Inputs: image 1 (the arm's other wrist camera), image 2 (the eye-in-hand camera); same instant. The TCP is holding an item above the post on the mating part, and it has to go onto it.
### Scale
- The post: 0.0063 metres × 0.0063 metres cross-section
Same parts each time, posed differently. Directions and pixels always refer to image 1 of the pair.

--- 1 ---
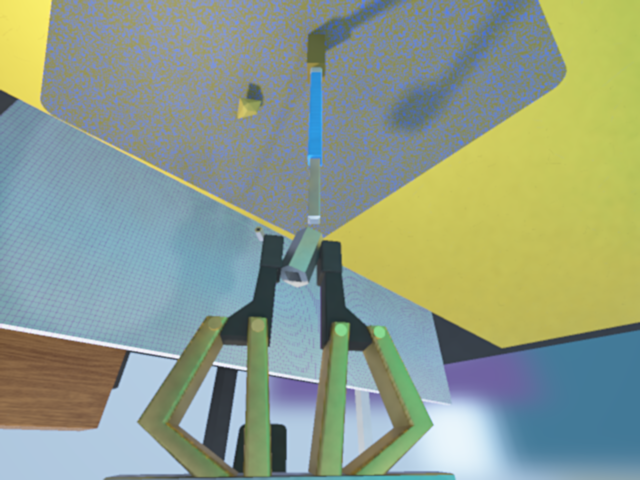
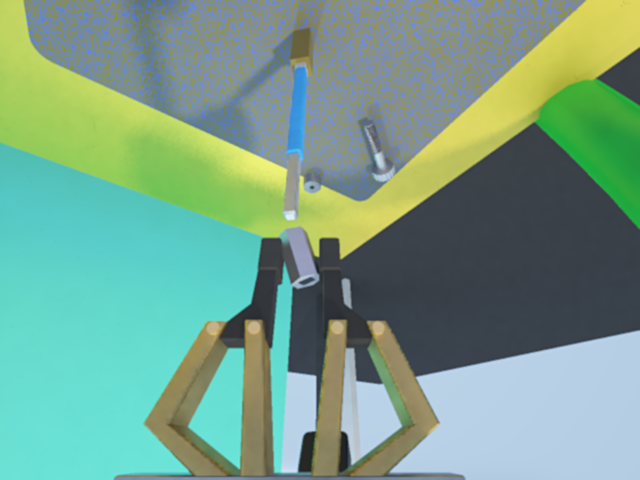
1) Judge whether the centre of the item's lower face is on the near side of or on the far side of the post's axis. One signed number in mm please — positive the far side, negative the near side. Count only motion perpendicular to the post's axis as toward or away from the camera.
-0.6

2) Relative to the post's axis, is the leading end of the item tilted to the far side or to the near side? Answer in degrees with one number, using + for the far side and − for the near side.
9
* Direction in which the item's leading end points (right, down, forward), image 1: [0.28, -0.68, 0.68]

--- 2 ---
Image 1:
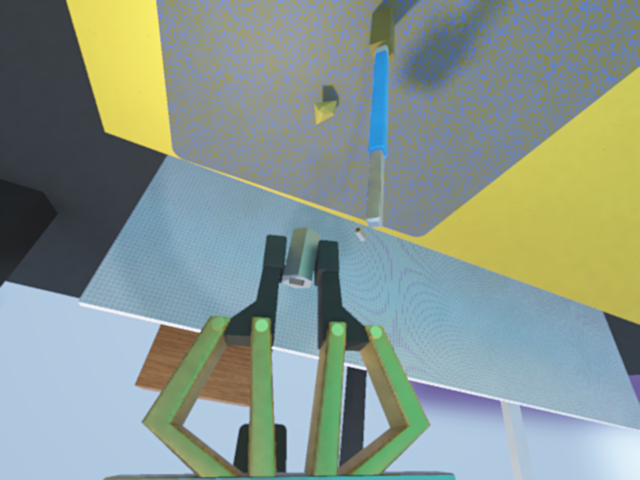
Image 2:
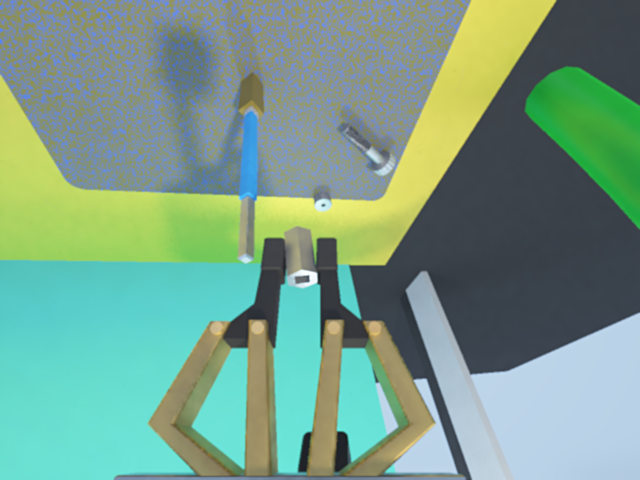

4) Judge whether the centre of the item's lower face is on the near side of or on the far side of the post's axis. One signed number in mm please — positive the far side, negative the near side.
13.4

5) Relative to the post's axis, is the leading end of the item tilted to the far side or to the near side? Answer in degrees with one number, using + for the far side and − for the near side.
0
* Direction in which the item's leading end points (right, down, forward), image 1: [0.14, -0.83, 0.54]
